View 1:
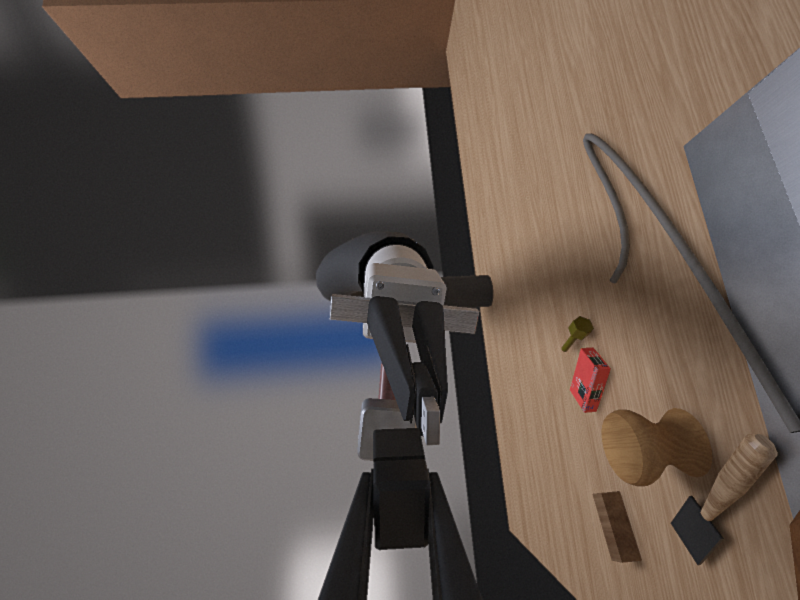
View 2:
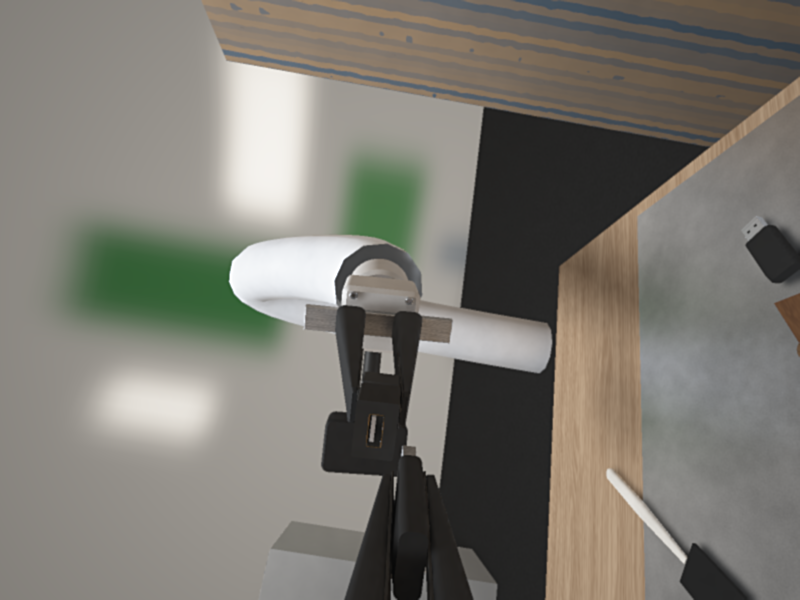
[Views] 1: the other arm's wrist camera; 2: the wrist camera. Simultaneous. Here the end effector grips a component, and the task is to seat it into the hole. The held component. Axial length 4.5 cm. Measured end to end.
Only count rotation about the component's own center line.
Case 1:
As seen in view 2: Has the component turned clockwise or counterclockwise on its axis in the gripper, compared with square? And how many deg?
Clockwise, 7°
